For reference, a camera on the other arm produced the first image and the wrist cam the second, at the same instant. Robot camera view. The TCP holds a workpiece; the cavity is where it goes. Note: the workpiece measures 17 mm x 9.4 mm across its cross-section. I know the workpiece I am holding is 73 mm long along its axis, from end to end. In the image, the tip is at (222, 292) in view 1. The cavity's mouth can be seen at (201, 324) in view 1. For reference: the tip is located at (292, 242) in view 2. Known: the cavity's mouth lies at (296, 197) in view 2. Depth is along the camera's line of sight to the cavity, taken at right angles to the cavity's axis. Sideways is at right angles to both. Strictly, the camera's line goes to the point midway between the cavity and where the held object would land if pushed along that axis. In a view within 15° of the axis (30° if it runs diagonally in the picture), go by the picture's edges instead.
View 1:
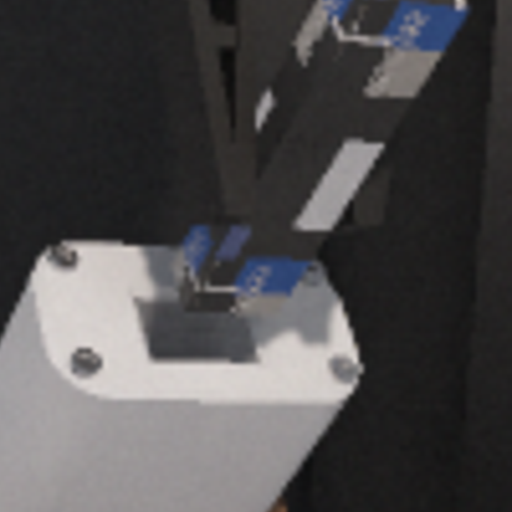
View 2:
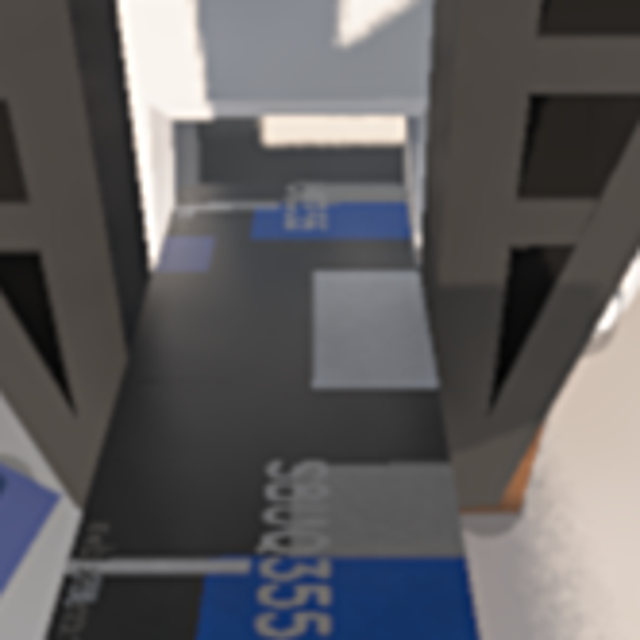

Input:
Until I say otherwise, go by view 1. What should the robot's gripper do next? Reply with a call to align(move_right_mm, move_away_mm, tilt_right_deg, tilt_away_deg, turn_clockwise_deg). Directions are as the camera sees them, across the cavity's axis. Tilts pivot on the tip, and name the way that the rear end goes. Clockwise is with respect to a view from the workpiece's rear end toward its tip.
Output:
align(-0.4, 0.8, 0, 0, 0)
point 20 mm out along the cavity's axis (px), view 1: (244, 251)
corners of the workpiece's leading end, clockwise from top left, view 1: (174, 271), (258, 275), (270, 314), (184, 310)
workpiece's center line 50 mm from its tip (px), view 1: (344, 86)
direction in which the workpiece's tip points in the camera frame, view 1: [-0.34, 0.71, 0.61]
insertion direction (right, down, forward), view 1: [-0.33, 0.71, 0.61]
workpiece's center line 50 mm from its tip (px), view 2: (276, 522)
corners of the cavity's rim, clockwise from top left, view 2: (169, 122), (420, 120), (418, 271), (175, 273)
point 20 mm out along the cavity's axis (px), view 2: (291, 270)
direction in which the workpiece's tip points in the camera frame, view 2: [0.00, -0.37, 0.93]
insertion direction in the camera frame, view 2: [0.01, -0.37, 0.93]
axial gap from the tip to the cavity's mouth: 10 mm
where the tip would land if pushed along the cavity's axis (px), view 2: (294, 207)
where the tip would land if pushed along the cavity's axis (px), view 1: (201, 328)
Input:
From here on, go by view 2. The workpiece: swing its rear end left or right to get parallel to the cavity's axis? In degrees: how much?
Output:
0°
